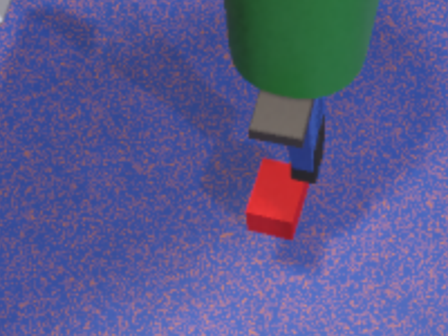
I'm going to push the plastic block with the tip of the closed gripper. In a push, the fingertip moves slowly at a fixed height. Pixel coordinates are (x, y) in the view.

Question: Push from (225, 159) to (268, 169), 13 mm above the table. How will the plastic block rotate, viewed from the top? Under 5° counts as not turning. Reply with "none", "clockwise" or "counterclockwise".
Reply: clockwise
